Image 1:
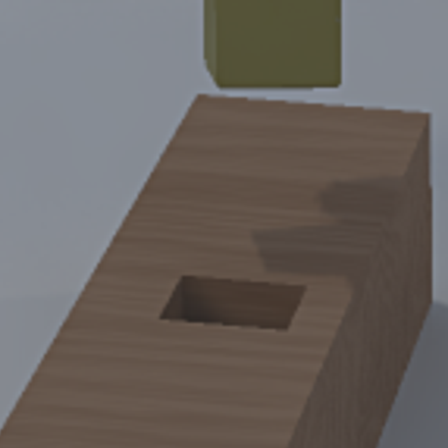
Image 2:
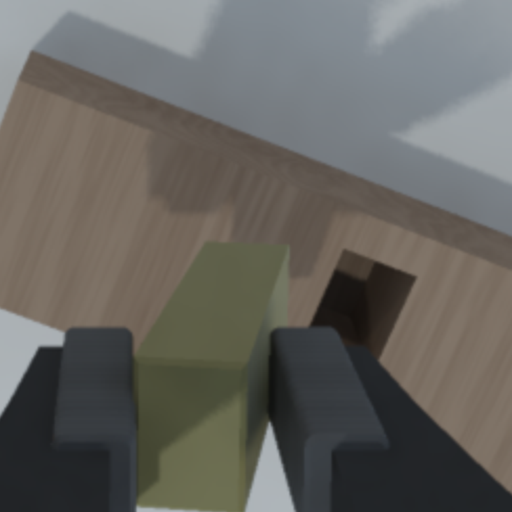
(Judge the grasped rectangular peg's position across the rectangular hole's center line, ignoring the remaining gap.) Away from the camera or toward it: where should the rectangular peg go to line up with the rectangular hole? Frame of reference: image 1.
Toward it

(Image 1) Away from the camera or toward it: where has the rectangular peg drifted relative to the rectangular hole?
Away from it

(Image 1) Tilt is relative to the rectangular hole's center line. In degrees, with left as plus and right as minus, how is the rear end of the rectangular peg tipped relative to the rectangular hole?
-3°

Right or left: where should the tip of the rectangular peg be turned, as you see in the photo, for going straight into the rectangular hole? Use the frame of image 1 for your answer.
right

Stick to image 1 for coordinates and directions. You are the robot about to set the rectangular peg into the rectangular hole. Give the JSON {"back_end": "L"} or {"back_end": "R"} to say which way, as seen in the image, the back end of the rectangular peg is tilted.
{"back_end": "R"}

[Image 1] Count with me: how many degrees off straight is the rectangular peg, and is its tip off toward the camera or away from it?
10 degrees, toward the camera.

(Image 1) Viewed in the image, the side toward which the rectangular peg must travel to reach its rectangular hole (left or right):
Left

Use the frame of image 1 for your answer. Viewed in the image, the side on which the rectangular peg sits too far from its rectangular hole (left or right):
Right
